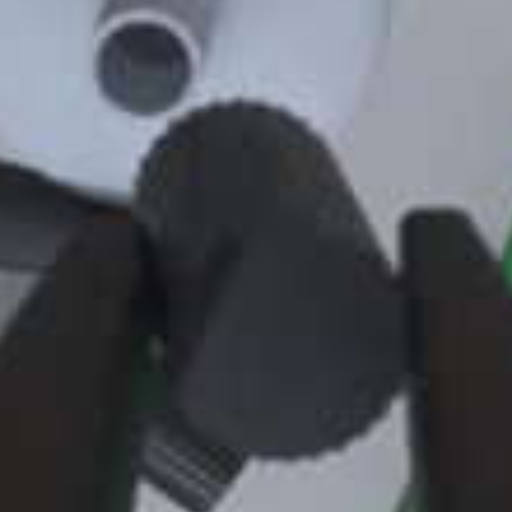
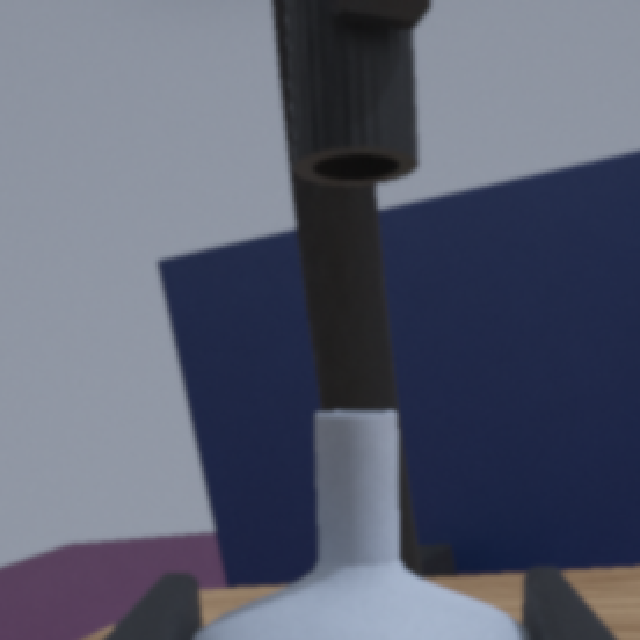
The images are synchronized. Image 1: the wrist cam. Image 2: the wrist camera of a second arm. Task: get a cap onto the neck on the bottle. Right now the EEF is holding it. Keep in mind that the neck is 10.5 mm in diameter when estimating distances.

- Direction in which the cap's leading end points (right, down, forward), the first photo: [-0.18, -0.37, 0.91]
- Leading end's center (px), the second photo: (356, 167)
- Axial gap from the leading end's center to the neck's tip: 30.8 mm
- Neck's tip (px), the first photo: (143, 68)
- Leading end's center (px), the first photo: (238, 201)
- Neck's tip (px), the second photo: (355, 413)
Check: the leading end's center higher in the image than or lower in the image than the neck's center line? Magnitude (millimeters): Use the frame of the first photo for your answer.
Lower, 2.7 mm
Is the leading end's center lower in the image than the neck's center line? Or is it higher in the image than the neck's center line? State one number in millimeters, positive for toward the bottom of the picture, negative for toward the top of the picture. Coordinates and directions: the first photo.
2.7
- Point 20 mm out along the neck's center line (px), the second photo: (352, 248)
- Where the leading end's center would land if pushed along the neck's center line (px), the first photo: (248, 97)
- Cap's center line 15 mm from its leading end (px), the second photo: (350, 45)
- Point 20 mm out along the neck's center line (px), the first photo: (126, 130)
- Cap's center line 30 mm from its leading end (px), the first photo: (288, 340)
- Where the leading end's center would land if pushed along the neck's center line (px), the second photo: (361, 410)
